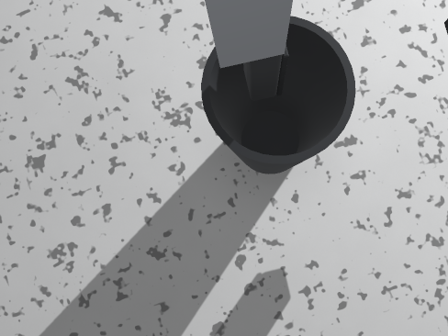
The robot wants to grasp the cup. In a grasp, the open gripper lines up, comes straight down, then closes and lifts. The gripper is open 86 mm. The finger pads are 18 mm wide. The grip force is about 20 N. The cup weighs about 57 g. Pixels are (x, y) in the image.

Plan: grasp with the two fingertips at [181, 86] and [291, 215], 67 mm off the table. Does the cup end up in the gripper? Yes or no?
No
